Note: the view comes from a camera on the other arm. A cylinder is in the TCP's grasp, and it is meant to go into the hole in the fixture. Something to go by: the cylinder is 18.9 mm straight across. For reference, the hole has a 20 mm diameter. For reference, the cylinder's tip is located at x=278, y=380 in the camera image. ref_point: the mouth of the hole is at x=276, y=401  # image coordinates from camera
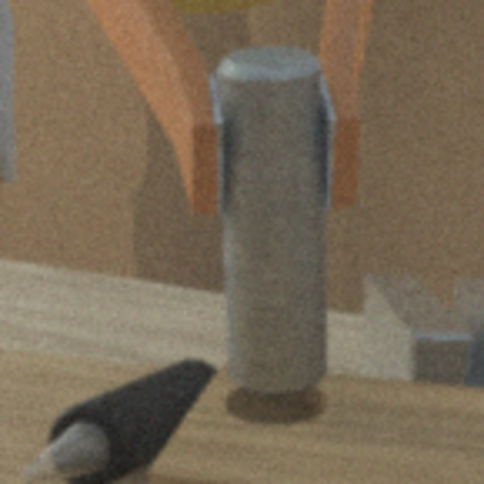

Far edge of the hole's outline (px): x=276, y=379
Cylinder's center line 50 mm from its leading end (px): x=271, y=129
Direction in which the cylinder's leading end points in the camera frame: [0.04, 0.94, 0.34]
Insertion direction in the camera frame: [0.04, 0.94, 0.35]
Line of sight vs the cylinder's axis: 65°
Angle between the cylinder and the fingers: 74°
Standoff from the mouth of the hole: 5.1 mm
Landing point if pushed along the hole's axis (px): x=278, y=404
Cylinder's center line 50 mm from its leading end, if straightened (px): x=271, y=130
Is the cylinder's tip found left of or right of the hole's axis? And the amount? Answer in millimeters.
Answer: Right, 0.4 mm
